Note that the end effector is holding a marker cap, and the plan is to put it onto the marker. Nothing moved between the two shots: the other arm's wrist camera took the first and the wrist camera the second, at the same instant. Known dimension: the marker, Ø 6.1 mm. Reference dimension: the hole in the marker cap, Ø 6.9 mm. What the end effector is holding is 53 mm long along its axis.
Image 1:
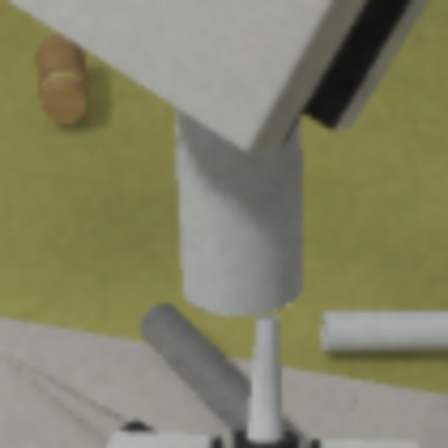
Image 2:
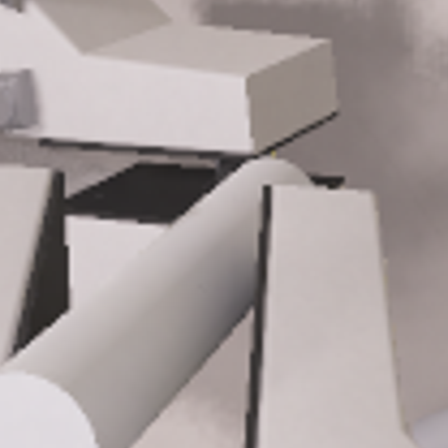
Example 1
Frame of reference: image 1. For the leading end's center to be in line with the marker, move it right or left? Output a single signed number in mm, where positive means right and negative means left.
2
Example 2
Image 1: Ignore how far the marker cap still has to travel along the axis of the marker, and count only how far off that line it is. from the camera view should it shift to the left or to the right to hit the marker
to the right
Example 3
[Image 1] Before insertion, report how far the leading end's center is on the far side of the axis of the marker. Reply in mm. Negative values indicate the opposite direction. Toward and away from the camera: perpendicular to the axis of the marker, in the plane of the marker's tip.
4
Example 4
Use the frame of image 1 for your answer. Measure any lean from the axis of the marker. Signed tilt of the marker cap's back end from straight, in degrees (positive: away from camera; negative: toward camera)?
-17°
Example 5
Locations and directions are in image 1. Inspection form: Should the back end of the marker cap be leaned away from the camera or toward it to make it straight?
The back end should be leaned 17° away from the camera.
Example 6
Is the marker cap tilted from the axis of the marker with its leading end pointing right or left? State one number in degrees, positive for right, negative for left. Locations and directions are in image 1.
2
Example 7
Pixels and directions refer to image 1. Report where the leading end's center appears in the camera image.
[243, 289]
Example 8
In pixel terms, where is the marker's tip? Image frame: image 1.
[268, 318]
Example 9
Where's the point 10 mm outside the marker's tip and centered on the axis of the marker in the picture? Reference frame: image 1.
[270, 199]
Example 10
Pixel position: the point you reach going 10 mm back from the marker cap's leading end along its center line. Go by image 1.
[240, 183]
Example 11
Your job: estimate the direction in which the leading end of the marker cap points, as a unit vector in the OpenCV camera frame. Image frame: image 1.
[0.00, 0.92, 0.40]
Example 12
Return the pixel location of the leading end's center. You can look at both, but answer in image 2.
[273, 206]
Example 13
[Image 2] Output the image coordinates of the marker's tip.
[235, 229]
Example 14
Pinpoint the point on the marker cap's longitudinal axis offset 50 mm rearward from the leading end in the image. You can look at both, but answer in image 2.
[48, 427]
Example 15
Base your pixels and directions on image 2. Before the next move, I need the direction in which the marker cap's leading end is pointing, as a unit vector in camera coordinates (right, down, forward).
[0.32, -0.11, 0.94]
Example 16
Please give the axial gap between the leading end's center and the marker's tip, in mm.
2 mm
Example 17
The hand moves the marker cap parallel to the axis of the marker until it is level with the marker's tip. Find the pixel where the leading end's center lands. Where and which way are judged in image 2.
[273, 201]
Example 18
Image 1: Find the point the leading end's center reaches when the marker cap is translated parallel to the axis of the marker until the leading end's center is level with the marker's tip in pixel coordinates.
[243, 307]
